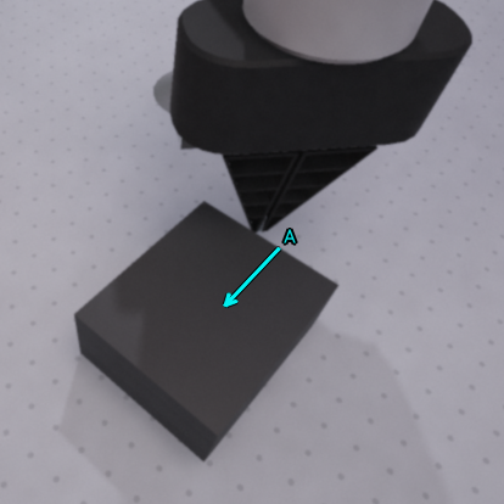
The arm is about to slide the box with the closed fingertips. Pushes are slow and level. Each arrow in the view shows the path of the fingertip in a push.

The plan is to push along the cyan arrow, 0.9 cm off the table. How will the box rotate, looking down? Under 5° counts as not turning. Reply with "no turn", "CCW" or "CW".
no turn
